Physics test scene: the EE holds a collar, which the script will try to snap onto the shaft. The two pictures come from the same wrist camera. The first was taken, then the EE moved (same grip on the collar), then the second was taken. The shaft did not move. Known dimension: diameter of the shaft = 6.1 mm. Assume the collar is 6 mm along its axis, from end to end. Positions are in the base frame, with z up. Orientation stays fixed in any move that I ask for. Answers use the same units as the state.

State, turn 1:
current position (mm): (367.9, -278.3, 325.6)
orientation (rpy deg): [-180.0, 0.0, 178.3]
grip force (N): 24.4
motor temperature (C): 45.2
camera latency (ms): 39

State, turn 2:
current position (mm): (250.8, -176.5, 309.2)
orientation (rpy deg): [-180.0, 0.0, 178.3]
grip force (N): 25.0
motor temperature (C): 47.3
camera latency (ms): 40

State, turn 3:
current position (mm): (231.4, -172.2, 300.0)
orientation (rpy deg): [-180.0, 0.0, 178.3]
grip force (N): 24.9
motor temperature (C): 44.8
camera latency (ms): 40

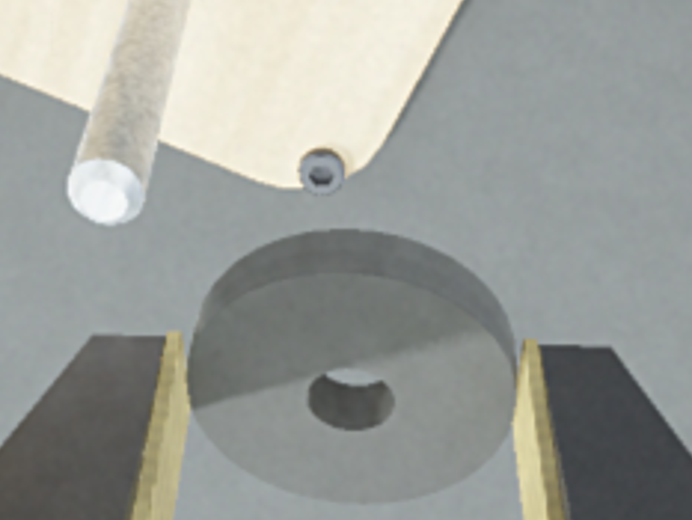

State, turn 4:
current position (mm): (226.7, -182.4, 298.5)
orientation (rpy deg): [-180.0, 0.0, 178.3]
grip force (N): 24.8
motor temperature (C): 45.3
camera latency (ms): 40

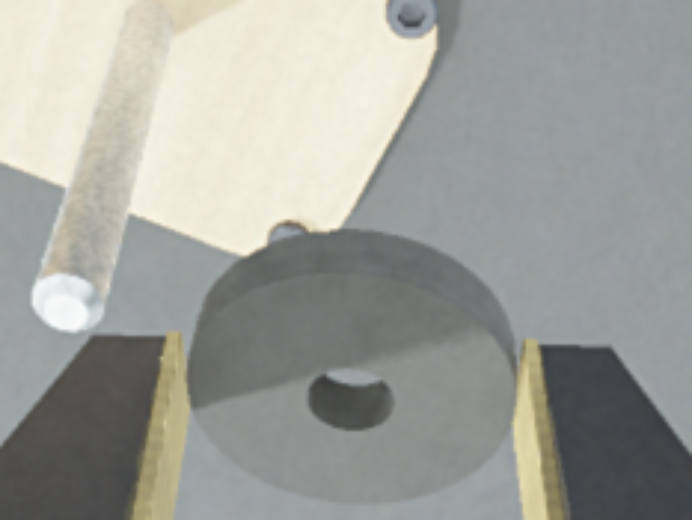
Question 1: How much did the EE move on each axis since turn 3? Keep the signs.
(-4.7, -10.2, -1.5)

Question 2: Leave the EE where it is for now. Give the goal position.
(226.7, -182.4, 298.5)

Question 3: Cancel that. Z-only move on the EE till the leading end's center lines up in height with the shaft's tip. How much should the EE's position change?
(0.0, 0.0, -1.4)
